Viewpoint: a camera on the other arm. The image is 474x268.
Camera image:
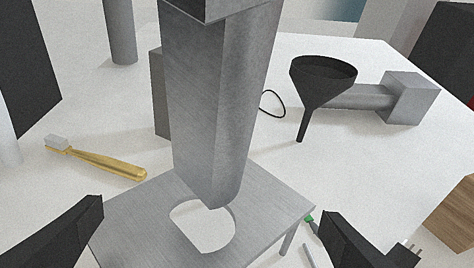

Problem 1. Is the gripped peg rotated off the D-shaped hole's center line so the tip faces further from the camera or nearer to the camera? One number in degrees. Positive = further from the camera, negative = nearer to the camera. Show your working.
If it were straight, the gripped peg would be seen about 46° from end-on
It's seen about 34° from end-on
Its back end leans 46 - 34 = 12° nearer to the camera, so its tip points further from the camera
Answer: 12
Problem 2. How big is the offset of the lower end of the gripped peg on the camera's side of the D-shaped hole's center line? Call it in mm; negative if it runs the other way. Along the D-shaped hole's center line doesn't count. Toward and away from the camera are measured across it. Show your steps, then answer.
Tip at [206, 180], D-shaped hole at [200, 220]
Gap along the axis ≈ 23.7 mm
Pushed straight in, it lands at [204, 209]
Its miss has a component of 11.3 px further from the camera
Scale that way ≈ 1.42 px/mm
Offset = 11.3 / 1.42 = 8.0 mm
Answer: -8.0
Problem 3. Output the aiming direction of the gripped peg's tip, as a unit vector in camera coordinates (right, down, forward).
[-0.02, 0.63, 0.78]
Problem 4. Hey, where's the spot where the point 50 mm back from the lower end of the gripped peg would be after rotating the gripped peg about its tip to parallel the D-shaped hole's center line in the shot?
[212, 91]
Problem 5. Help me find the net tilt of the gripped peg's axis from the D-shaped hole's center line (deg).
11 degrees
